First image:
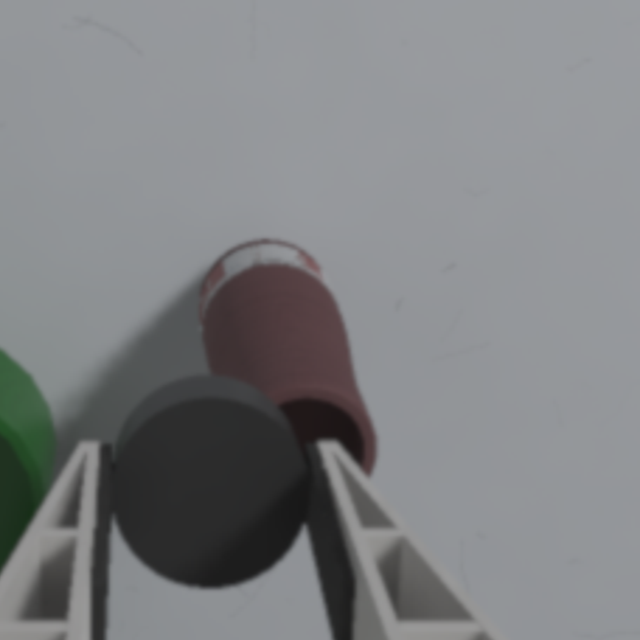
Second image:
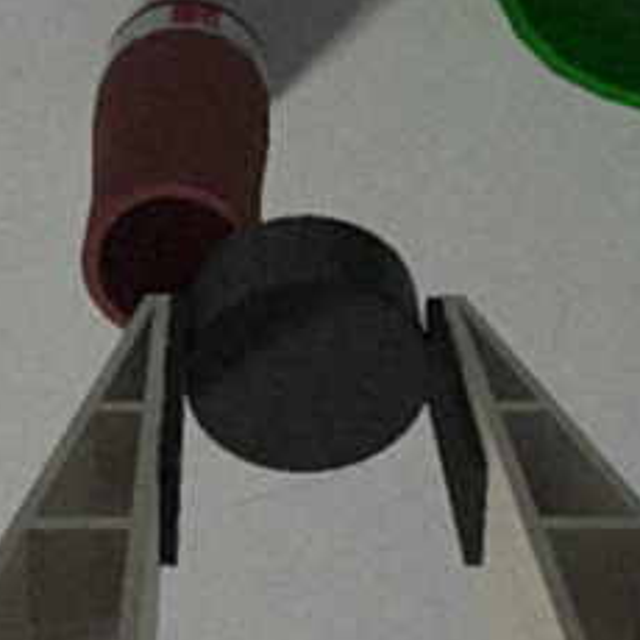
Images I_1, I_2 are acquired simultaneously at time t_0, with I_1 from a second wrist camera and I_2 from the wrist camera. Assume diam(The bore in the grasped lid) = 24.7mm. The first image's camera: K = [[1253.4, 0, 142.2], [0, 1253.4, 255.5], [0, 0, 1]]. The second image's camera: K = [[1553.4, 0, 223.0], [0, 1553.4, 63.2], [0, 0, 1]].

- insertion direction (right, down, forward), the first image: [0.00, -0.31, 0.95]
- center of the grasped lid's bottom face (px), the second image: [301, 308]
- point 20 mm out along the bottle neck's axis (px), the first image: [321, 514]
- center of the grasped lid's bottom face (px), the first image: [206, 465]
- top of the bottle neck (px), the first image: [305, 452]
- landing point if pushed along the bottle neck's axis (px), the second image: [298, 278]
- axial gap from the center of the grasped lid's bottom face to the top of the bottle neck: 8 mm
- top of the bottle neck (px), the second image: [171, 264]
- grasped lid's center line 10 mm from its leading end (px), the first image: [209, 486]
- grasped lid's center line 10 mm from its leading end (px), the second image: [305, 360]

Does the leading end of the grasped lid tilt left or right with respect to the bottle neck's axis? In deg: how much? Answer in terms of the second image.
0°

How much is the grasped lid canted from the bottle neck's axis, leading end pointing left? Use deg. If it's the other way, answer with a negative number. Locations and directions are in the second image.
0
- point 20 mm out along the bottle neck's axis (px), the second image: [166, 341]

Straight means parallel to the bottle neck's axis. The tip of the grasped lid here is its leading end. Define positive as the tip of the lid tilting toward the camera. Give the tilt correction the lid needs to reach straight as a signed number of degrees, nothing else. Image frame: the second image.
-10

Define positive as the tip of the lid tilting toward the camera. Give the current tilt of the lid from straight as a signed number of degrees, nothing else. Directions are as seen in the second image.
10
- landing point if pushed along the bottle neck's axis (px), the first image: [203, 441]

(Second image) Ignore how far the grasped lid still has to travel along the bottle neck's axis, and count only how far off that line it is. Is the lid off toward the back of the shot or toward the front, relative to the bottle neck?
Toward the back

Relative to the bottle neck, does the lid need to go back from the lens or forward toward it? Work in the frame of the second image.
Forward toward the lens, 2 mm.
